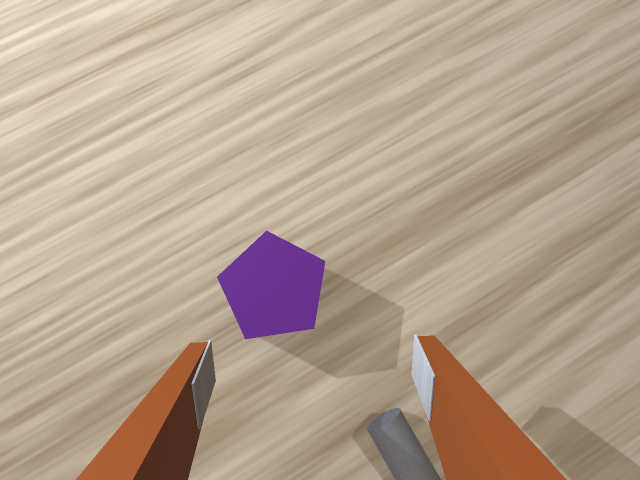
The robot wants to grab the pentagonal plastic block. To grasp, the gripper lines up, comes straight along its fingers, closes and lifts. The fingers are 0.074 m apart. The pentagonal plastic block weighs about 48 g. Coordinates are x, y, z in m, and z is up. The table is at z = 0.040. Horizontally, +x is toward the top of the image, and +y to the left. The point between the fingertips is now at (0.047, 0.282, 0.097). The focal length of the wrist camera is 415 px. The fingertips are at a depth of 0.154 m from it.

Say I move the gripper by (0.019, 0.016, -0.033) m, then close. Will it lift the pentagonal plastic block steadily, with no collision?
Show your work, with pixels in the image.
Open fingertips: (197, 309) and (359, 305)
Their height above the table: 0.024 m
Way in: clear.
The fingers overlap it by 0.016 m from their tips.
Width at the pads: 0.042 m
Once gripped, the pads press on it about 20° from head-on.
Weight: about 48 g
Center of mass: (277, 289)
The pads can hold that.
Answer: Yes.
